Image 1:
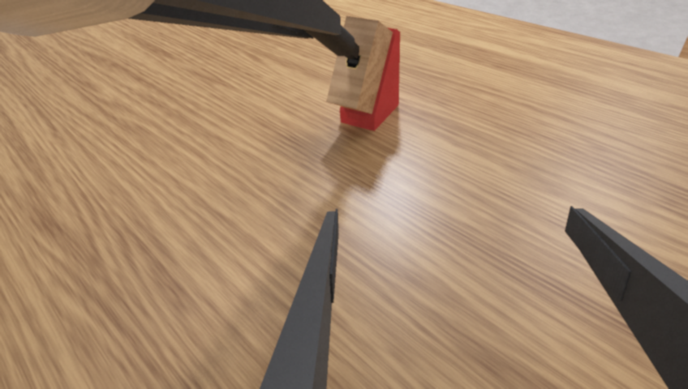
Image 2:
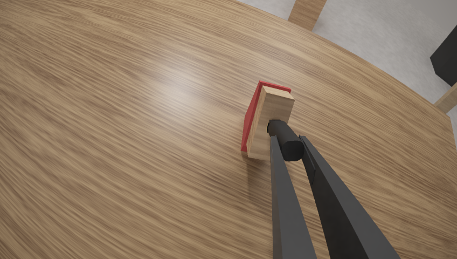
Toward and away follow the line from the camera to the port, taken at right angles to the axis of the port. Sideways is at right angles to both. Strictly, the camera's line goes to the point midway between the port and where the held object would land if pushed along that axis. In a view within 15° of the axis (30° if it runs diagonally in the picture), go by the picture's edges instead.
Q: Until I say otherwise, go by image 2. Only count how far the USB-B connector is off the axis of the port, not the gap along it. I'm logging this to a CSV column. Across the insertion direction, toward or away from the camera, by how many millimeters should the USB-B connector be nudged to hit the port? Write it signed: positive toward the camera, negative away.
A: -3.4
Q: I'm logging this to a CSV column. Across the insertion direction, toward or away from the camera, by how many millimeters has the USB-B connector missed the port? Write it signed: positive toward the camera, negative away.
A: 3.4
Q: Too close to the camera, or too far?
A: Too close.
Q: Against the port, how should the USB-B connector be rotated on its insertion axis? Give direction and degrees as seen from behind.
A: Clockwise 14°
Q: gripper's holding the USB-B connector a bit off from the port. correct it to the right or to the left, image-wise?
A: to the left
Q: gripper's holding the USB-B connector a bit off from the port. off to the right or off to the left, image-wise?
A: to the right
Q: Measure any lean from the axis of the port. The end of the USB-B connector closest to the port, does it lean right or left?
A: It leans left.
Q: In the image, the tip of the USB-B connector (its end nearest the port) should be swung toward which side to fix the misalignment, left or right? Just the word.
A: right
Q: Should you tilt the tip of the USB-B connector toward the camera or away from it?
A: toward
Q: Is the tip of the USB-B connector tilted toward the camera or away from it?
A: away
